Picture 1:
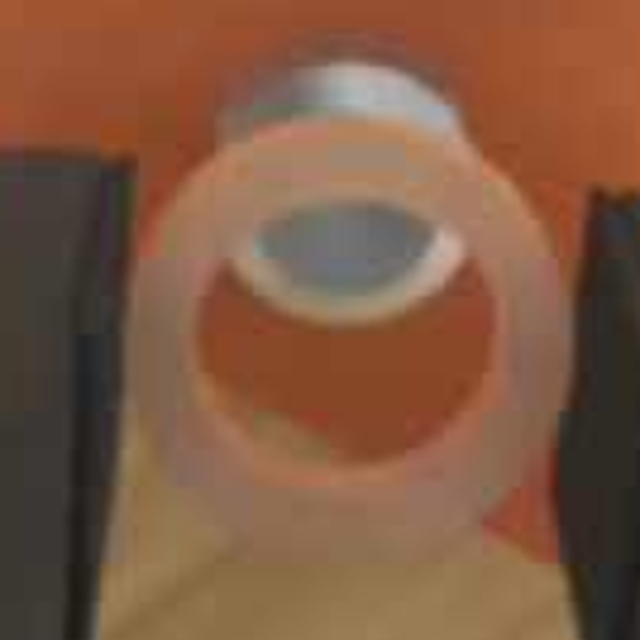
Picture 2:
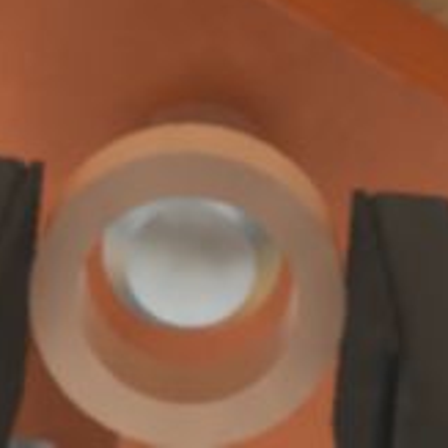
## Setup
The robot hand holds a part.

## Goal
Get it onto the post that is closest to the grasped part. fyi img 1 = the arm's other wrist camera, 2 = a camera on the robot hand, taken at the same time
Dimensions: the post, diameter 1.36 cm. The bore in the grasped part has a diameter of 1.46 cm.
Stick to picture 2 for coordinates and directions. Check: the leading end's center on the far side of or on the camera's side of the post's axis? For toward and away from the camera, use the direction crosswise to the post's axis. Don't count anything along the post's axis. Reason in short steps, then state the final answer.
Picture 2: leading end at [190, 266], post at [190, 265]
Picture 1: leading end at [344, 326], post at [347, 206]
Let g be the gap along the axis, d the offset away from picture 2's camera, and s the offset to the right in picture 2
s ≈ 0.0 mm
In picture 2 it looks 0.0 mm out along the axis: 0.52 g + 0.85 d = 0.0
In picture 1 it looks 5.7 mm out along the axis: 0.25 g - 0.94 d - 0.23 s = 5.7
Solving: g = 6.9 mm, d = -4.2 mm
Final answer: Camera's side
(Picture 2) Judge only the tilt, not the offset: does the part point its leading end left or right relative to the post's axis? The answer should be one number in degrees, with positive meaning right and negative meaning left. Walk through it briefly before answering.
Leading end at [190, 266]
10 mm back along its center line: [181, 359]
If it were straight, that would be at [181, 359]
The difference has a component of 0.0 px right
At about 16.18 px/mm, that's 0.0 / 16.18 = 0.0 mm
Its rear end leans asin(0.0 / 10) = 0° that way
Final answer: 0
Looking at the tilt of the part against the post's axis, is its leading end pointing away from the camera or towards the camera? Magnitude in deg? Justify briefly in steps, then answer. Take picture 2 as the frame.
Leading end at [190, 266]
10 mm back along its center line: [181, 359]
If it were straight, that would be at [181, 359]
The difference has a component of 0.1 px away from the camera
At about 15.11 px/mm, that's 0.1 / 15.11 = 0.0 mm
Its rear end leans asin(0.0 / 10) = 0° that way
Final answer: 0°
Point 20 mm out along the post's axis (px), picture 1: [364, 322]
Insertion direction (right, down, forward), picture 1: [0.03, -0.32, 0.95]
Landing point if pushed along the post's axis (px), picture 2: [195, 212]
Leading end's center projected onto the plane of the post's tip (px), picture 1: [339, 286]
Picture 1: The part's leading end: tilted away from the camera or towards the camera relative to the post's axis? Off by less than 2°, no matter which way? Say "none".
none
